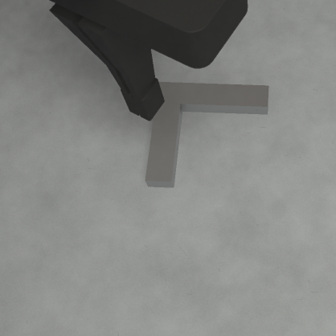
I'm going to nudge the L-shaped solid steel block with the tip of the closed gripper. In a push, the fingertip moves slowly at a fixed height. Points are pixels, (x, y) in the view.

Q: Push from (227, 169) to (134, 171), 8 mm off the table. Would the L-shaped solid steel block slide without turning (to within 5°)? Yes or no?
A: No
